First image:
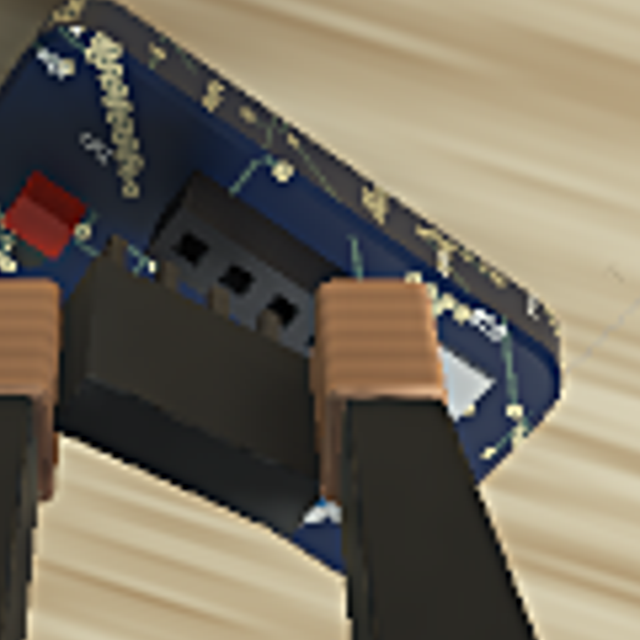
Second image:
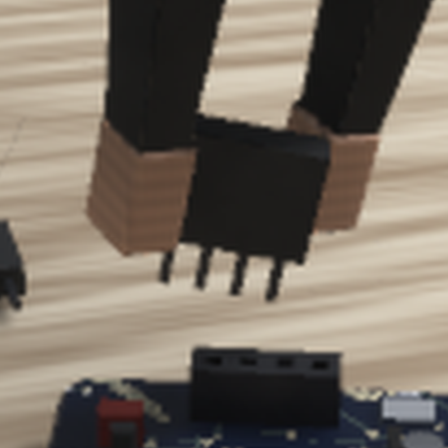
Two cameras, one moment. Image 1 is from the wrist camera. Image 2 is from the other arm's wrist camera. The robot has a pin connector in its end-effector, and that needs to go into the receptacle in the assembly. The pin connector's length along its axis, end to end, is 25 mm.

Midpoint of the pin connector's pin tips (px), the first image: (191, 281)
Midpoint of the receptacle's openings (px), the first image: (258, 296)
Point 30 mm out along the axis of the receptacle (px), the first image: (212, 468)
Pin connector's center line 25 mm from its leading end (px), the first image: (191, 459)
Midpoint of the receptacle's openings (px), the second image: (266, 361)
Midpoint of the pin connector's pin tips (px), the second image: (216, 290)
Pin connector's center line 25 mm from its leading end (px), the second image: (252, 132)
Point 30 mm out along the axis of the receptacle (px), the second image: (272, 172)
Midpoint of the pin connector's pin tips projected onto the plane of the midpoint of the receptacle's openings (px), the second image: (216, 349)
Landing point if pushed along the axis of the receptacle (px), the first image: (207, 233)
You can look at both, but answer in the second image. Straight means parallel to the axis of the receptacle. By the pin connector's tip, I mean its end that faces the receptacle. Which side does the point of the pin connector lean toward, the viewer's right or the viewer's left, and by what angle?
The viewer's left, 11°
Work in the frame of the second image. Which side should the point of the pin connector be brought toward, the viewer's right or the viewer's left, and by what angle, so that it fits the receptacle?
The viewer's right, 11°
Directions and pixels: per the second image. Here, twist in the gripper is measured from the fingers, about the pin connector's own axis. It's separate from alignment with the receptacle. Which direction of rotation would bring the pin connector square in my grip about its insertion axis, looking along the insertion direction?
Counterclockwise
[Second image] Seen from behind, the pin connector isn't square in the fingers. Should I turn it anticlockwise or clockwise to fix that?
anticlockwise
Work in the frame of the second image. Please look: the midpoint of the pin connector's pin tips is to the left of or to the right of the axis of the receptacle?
Left
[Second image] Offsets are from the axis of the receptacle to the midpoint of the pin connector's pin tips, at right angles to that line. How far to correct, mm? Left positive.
-7.3 mm
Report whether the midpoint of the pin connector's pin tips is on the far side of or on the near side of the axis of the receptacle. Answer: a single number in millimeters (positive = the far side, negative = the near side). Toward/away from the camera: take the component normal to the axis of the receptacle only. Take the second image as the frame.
2.8
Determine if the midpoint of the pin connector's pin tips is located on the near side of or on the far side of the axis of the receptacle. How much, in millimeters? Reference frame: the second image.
Far side, 2.8 mm
